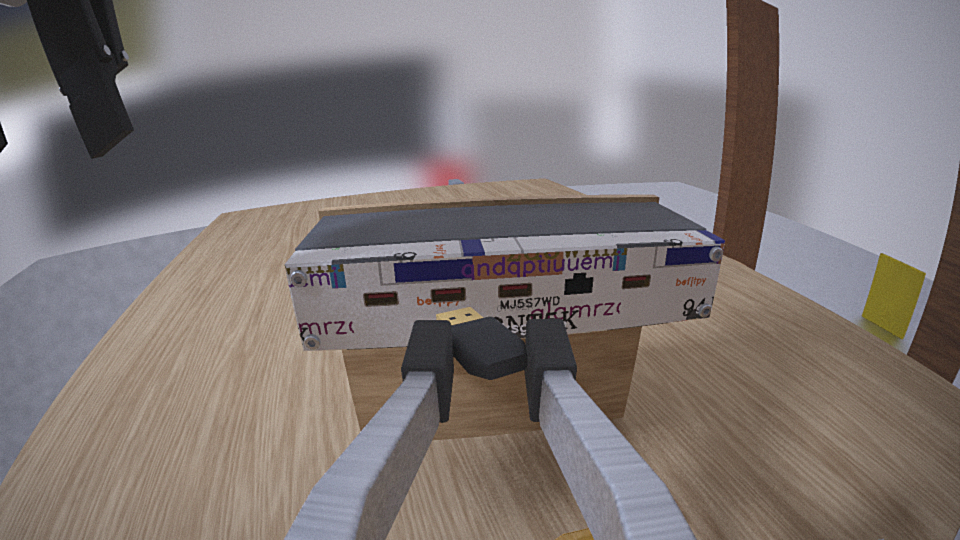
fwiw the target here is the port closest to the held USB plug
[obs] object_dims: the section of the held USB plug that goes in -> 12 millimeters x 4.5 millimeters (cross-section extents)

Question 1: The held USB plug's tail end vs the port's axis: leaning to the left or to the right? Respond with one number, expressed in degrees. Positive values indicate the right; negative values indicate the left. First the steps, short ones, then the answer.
Leading end at (453, 316)
30 mm back along its center line: (497, 357)
If it were straight, that would be at (460, 371)
The difference has a component of 38.2 px to the right
At about 3.85 px/mm, that's 38.2 / 3.85 = 9.9 mm
Its tail end leans asin(9.9 / 30) = 19° that way, so its leading end points to the left
So: 19
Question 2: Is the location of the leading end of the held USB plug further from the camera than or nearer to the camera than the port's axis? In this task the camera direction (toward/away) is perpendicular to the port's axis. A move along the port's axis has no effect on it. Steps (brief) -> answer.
Leading end at (453, 316), port at (448, 295)
Gap along the axis ≈ 25.5 mm
Pushed straight in, it lands at (450, 284)
Its miss has a component of 10.7 px nearer to the camera
Scale that way ≈ 2.41 px/mm
Offset = 10.7 / 2.41 = 4.4 mm
So: Nearer
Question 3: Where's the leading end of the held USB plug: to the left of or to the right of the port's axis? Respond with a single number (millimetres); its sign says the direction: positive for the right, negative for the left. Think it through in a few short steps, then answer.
Leading end at (453, 316), port at (448, 295)
Gap along the axis ≈ 25.5 mm
Pushed straight in, it lands at (450, 284)
Its miss has a component of 2.8 px to the right
Scale that way ≈ 2.65 px/mm
Offset = 2.8 / 2.65 = 1.1 mm
So: 1.1
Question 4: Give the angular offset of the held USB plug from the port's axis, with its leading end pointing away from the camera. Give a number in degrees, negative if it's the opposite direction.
3
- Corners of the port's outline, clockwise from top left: (431, 290), (464, 287), (465, 299), (432, 302)
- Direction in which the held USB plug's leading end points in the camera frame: [-0.43, -0.27, 0.86]
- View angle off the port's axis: 26°
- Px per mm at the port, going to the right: 2.6
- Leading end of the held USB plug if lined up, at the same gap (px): (451, 328)
